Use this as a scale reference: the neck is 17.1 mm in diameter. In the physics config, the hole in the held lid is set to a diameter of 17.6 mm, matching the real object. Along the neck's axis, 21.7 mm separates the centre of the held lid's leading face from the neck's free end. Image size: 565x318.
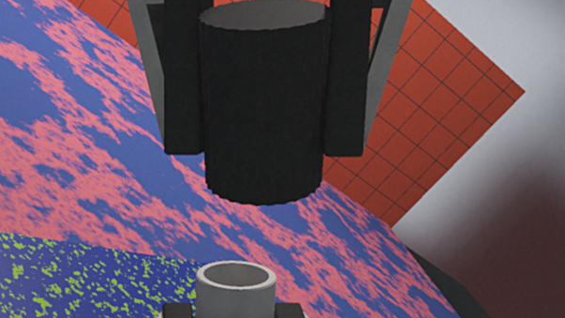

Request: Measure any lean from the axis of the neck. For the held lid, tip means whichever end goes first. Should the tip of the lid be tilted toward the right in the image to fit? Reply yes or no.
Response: no
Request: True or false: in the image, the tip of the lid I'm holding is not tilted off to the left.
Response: True
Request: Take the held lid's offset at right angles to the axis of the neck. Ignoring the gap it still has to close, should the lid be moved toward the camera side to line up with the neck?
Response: No
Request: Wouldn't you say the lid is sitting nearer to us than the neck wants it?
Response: Yes
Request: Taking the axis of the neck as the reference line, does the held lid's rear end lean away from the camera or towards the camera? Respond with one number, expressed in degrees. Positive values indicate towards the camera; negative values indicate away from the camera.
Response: 12.5
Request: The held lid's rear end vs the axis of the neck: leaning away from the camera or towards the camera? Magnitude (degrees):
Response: Towards, 12.5°
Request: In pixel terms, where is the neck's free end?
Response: (236, 274)
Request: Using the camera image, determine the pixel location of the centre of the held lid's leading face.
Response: (262, 178)
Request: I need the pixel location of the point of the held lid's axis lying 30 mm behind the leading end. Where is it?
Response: (264, 23)
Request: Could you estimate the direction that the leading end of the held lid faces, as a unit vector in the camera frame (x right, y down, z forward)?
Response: [0.08, 0.84, 0.53]
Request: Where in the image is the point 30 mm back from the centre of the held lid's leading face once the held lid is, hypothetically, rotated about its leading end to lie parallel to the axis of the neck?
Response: (272, 18)
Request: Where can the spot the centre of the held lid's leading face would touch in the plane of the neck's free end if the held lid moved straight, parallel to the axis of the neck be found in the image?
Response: (257, 280)
